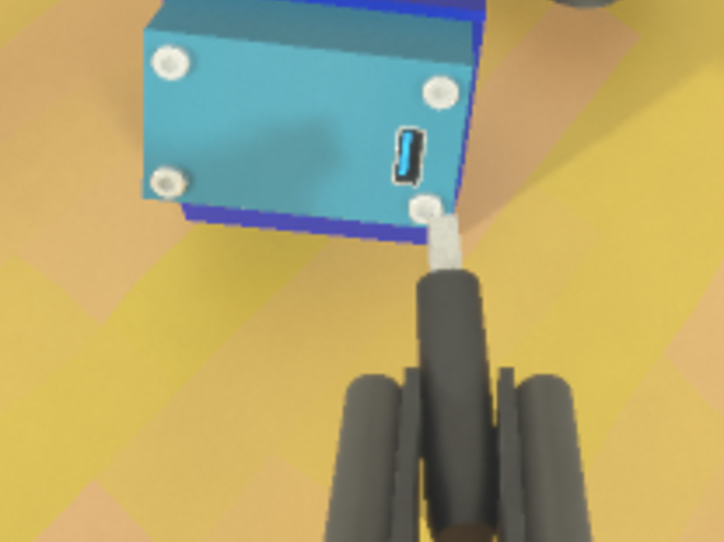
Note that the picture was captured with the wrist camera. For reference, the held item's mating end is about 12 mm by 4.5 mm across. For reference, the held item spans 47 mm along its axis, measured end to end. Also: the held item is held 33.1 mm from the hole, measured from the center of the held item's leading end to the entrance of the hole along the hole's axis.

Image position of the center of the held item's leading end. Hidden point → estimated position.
(442, 239)
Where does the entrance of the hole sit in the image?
(409, 156)
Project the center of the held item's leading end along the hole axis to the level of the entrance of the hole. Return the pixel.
(446, 134)
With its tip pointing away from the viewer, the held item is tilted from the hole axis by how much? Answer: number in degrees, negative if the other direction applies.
-13.9
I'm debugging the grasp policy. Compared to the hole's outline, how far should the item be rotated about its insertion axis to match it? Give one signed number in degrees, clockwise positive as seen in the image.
6.8°
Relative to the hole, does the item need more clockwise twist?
Yes.
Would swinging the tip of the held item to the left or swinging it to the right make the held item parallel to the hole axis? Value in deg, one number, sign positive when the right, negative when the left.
5.4
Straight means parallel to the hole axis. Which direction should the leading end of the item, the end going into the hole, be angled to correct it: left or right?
right
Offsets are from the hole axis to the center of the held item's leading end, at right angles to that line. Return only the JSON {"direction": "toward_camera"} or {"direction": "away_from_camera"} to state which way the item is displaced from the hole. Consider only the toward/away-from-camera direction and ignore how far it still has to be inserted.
{"direction": "toward_camera"}
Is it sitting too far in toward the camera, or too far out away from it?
Too far in toward the camera
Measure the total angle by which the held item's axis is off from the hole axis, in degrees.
14.9°
